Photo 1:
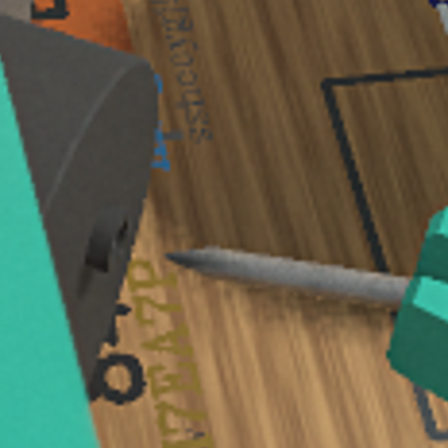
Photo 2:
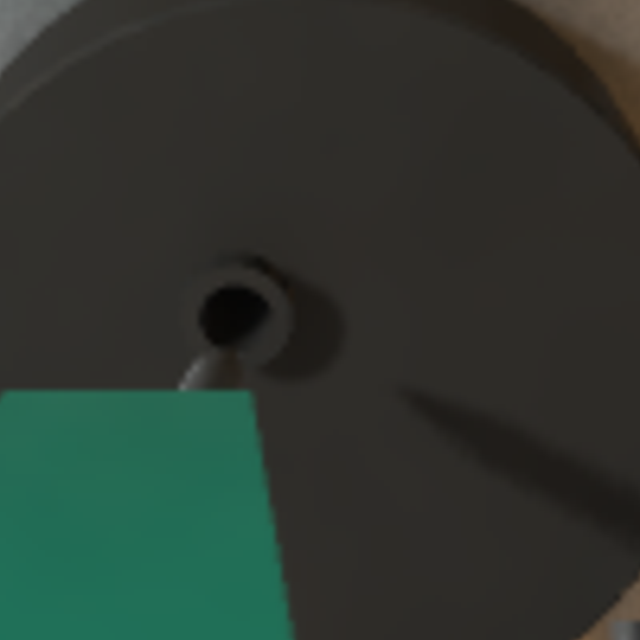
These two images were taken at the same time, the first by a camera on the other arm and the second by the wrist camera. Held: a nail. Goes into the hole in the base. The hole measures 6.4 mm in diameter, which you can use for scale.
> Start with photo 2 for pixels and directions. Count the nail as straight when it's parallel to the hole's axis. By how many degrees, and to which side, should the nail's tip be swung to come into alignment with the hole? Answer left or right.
10 degrees, left
